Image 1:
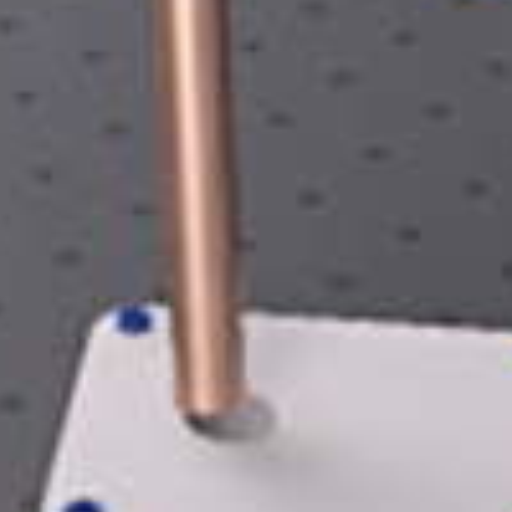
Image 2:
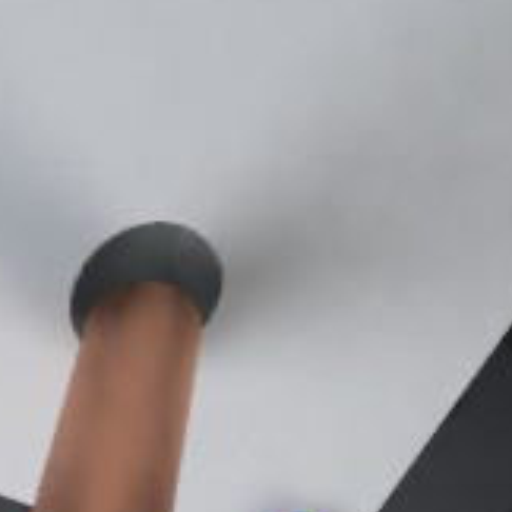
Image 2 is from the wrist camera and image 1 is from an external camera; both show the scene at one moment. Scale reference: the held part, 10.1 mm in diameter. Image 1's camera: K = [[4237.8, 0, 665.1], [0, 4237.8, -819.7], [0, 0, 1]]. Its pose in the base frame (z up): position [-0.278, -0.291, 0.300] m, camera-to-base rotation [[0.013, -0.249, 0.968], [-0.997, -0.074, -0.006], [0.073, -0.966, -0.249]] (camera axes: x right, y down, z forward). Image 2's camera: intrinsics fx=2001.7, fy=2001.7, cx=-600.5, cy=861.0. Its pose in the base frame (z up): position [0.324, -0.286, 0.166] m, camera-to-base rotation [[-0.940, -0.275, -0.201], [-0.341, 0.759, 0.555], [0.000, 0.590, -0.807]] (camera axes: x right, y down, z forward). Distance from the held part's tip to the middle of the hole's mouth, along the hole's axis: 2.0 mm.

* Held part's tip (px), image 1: (210, 405)
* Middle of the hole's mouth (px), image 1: (232, 416)
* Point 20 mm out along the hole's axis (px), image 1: (239, 284)
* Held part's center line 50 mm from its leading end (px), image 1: (192, 32)
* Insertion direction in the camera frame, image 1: [-0.07, 0.97, 0.25]
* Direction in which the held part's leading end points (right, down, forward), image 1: [0.06, 0.99, -0.09]
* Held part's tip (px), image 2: (142, 335)
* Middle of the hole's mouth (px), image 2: (145, 293)
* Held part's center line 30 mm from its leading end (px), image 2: (111, 472)
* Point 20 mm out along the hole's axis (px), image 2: (218, 381)
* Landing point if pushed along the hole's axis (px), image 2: (135, 327)
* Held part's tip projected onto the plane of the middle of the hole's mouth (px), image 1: (210, 418)
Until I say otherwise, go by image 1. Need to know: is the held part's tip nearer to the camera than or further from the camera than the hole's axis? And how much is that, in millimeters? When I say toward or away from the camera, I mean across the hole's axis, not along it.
Nearer, 0.6 mm
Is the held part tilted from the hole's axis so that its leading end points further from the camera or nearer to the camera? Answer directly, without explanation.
Nearer
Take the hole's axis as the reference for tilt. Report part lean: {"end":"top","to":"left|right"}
{"end":"top","to":"left"}
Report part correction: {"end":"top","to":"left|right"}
{"end":"top","to":"right"}
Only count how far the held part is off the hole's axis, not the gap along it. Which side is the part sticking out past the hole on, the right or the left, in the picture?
left
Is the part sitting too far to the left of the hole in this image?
Yes
